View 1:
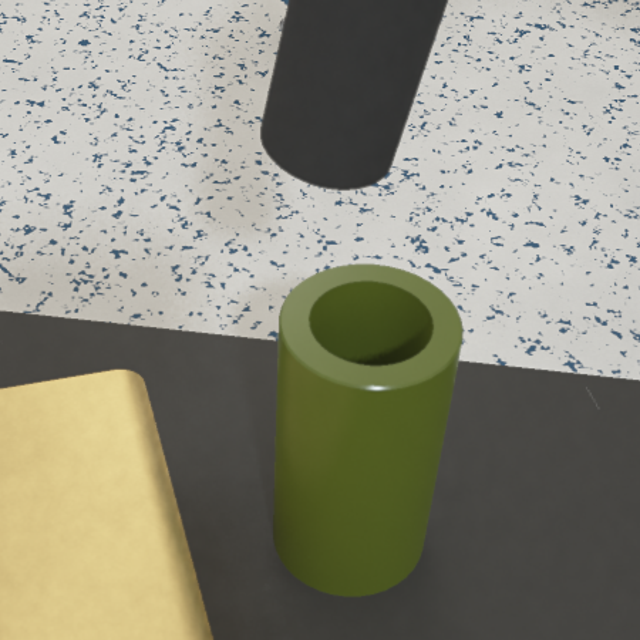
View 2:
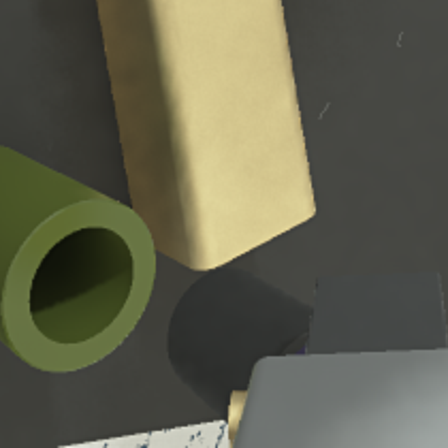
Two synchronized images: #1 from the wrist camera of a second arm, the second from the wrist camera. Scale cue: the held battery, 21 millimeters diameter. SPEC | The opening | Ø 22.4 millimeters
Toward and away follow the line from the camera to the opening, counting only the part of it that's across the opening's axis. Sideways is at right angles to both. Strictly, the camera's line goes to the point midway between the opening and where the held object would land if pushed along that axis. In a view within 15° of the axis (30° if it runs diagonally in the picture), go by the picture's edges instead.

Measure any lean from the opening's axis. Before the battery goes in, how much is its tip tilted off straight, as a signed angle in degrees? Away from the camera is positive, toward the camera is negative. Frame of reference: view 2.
+10.5°
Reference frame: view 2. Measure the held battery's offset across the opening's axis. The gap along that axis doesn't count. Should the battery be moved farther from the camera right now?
No
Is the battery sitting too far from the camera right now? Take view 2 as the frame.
Yes
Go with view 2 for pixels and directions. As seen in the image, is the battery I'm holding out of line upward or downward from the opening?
upward
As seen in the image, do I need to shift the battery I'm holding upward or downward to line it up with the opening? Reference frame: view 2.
downward
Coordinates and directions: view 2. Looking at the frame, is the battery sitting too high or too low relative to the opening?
Too high
